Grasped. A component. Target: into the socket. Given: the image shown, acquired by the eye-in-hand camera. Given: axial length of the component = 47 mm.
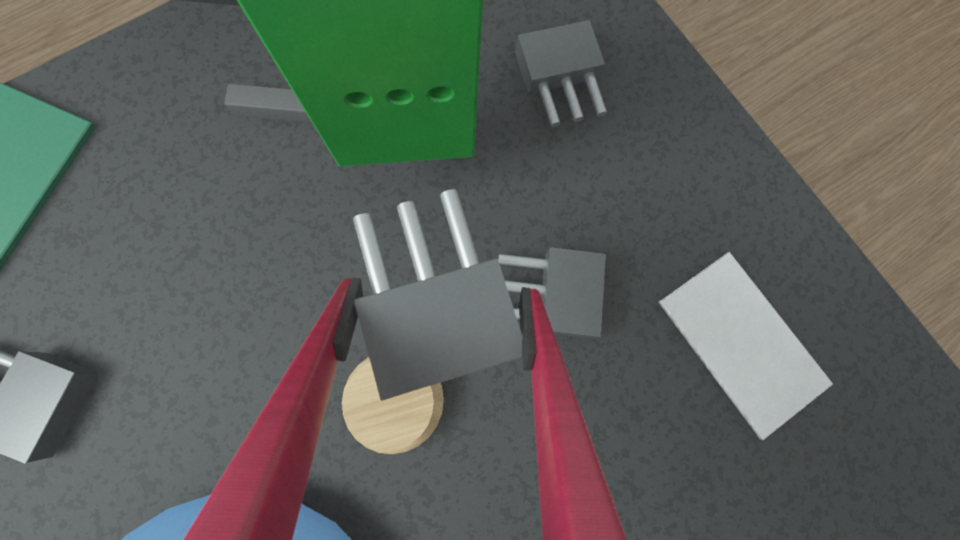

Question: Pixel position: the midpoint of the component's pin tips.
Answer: (405, 205)
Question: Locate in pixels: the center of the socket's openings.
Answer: (399, 97)
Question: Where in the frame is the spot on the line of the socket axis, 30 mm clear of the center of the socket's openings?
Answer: (406, 193)
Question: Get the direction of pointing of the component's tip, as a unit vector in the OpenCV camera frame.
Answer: [-0.29, -0.94, 0.15]
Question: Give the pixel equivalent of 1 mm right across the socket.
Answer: 3.4
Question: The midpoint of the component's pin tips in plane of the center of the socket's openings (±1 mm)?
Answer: No
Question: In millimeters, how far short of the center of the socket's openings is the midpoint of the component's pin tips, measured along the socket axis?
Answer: 35.1 mm
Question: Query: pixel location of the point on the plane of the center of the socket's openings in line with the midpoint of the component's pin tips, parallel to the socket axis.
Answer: (397, 87)
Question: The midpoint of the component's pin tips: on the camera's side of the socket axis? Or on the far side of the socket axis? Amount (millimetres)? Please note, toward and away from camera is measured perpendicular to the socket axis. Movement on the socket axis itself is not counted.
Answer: 5.1 mm to the camera's side
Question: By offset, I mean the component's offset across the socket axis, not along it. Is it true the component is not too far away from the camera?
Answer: Yes
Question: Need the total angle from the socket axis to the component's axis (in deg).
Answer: 12
